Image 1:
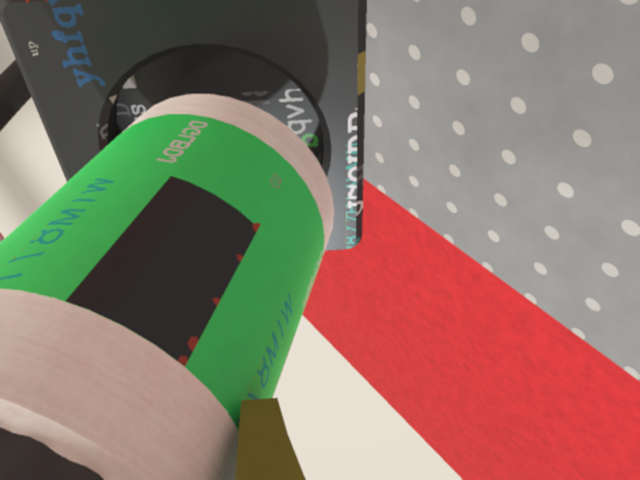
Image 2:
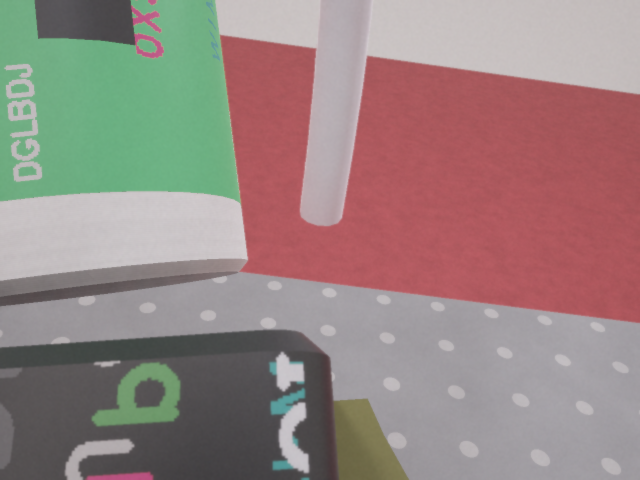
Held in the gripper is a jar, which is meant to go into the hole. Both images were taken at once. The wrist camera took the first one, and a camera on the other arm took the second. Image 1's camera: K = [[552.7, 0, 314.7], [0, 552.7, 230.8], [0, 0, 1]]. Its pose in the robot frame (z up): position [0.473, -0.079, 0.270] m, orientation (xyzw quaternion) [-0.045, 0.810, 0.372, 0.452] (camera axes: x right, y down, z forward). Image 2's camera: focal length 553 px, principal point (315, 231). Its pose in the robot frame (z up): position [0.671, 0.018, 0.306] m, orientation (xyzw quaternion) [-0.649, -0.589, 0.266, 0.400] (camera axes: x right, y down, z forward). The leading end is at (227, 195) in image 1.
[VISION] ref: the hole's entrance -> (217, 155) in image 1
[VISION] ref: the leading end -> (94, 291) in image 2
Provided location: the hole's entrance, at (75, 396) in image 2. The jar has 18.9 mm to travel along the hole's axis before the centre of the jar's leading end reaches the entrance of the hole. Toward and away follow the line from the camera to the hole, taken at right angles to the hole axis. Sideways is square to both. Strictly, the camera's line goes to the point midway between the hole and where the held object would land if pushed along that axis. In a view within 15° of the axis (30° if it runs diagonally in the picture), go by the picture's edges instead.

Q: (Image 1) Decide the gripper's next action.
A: Tilt the jar's rear end 17° right, pivoting on its leading end. Move the jar 4.2 mm left. Then guide it straight in.

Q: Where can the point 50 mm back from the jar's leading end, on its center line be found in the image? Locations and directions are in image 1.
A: (132, 340)

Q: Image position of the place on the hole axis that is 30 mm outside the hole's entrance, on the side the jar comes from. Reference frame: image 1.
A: (206, 224)

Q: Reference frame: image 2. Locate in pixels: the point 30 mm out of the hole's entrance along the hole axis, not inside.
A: (90, 226)

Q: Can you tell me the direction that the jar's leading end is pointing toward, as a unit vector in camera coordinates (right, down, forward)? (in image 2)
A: [0.14, 0.99, -0.09]

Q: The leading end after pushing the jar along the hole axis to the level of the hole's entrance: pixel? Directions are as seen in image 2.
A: (85, 399)

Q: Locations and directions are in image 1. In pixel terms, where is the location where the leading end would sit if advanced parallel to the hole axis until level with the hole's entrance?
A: (232, 154)

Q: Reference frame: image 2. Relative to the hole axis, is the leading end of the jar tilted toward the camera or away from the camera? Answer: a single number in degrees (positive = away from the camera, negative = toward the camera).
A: 13
